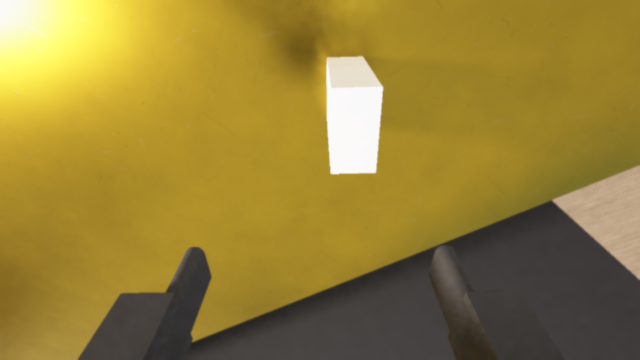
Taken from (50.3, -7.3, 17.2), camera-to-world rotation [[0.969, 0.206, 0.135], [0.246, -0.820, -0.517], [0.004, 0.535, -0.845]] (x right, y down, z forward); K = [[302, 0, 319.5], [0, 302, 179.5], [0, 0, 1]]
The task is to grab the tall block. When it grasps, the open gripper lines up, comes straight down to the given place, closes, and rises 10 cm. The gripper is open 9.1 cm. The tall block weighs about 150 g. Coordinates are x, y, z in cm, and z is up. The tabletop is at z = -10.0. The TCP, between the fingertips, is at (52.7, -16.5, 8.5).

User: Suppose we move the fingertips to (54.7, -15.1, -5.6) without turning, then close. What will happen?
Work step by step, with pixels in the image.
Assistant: Open fingertips: (290, 118) and (405, 117)
Their height above the table: 4.4 cm
Way in: clear.
The fingers overlap it by 5.0 cm from their tips.
Width at the pads: 3.0 cm
Once gripped, the pads press on it head-on.
Weight: about 150 g
Center of mass: (348, 108), 0.9 cm horizontally from the middle of where it's gripped
The pads can hold that.
Answer: It's held firmly, and lifts cleanly.
